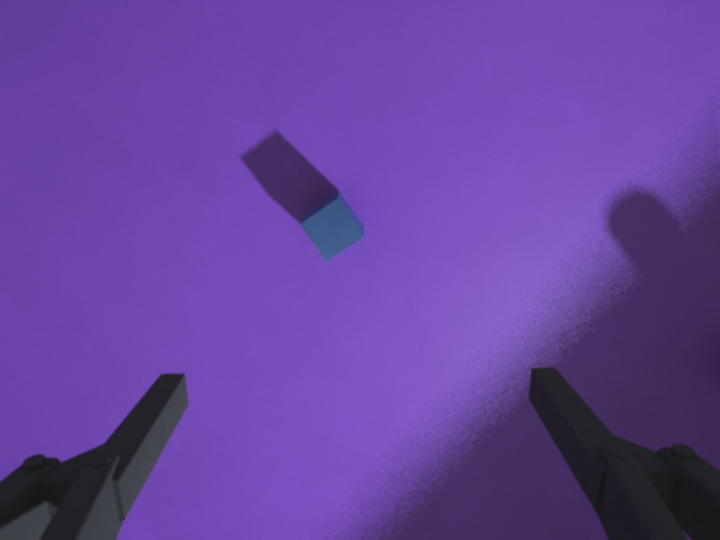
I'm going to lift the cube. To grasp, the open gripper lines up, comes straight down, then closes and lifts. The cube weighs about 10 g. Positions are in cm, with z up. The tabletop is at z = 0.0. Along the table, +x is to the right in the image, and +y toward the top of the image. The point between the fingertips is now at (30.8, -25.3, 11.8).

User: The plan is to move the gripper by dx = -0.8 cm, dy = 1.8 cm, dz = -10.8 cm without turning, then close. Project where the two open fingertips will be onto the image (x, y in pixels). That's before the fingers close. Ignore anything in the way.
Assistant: (232, 246) and (450, 243)

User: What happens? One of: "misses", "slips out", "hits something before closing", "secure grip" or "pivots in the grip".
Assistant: slips out
